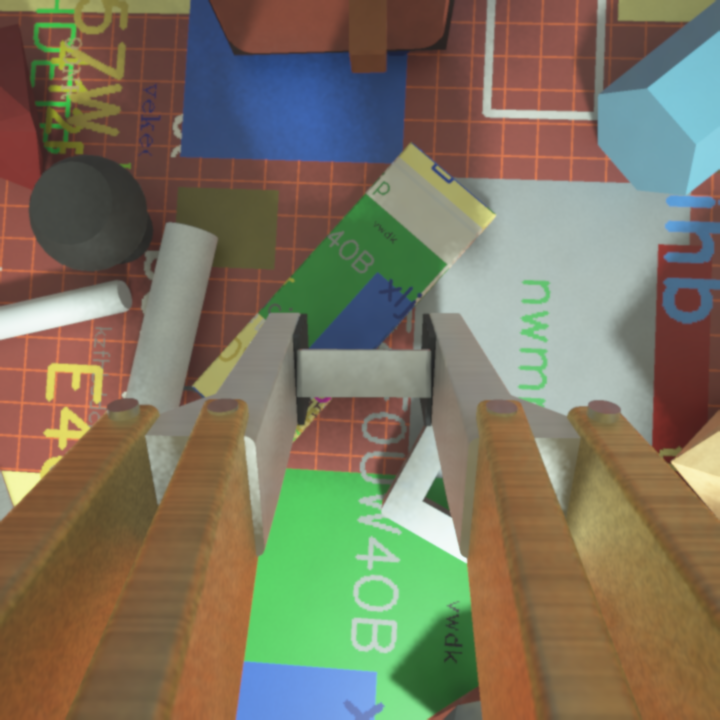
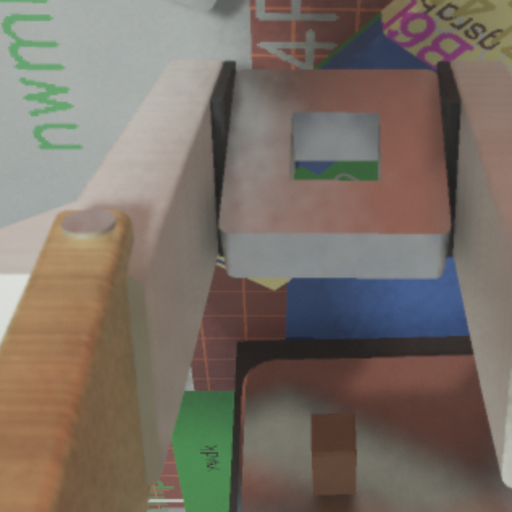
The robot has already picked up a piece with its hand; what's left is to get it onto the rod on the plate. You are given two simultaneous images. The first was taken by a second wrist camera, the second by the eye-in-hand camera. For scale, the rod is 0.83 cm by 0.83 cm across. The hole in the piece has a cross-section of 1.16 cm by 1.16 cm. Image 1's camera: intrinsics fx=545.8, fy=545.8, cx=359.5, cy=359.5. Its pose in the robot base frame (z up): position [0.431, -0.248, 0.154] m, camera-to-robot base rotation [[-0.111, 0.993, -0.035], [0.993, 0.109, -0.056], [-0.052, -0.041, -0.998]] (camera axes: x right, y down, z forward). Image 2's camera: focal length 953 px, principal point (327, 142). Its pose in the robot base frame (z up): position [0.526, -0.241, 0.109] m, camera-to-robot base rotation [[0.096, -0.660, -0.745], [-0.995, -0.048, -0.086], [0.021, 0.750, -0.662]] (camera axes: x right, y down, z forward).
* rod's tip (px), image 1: (368, 63)
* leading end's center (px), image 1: (364, 352)
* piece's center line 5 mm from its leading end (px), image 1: (364, 374)
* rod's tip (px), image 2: (333, 433)
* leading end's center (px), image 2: (335, 193)
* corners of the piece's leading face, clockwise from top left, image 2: (241, 117), (432, 118), (445, 280), (225, 278)
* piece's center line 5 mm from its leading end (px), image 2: (335, 169)
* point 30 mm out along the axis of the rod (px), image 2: (332, 352)
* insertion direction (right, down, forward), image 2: [0.01, 0.66, 0.75]
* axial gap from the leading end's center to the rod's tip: 0.066 m
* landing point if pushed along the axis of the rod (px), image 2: (337, 410)
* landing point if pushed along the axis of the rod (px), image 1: (365, 75)
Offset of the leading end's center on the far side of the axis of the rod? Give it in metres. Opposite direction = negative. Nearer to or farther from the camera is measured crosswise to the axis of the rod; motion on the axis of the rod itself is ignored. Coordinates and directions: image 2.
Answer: 0.005
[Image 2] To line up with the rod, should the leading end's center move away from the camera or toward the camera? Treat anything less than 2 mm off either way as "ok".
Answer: toward
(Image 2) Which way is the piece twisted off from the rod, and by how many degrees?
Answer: Clockwise, 2°
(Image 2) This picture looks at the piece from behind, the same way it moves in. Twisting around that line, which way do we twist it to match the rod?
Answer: Counterclockwise.
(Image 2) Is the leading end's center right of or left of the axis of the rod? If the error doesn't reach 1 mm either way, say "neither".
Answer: neither
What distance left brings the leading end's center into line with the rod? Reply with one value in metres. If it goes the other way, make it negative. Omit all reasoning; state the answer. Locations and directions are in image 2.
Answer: 0.001
